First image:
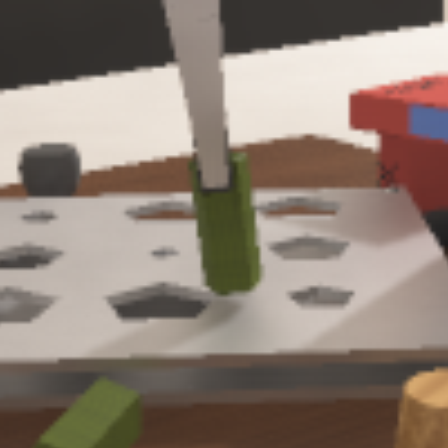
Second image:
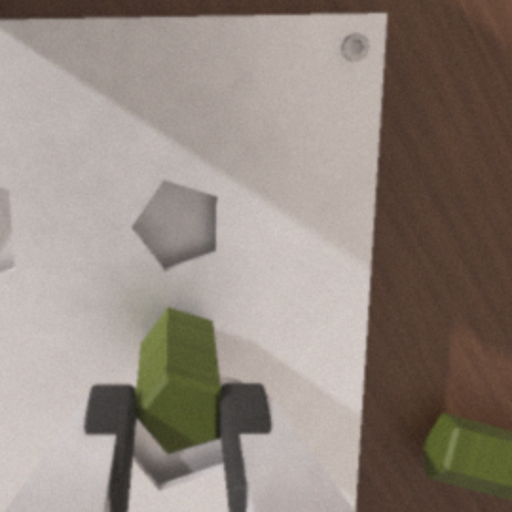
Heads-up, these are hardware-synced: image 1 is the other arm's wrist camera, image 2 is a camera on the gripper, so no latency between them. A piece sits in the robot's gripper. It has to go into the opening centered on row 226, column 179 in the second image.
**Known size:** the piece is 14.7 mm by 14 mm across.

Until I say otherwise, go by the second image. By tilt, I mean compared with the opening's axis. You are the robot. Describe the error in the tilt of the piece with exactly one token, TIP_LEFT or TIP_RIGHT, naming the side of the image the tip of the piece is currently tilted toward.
TIP_RIGHT

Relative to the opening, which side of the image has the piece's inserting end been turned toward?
Right

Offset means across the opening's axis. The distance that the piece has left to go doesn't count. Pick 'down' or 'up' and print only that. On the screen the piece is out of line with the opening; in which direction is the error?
down

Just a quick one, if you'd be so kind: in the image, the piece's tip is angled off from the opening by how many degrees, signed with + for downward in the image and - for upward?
-6°

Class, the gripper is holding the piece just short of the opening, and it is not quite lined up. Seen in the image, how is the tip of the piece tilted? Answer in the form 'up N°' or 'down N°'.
up 6°
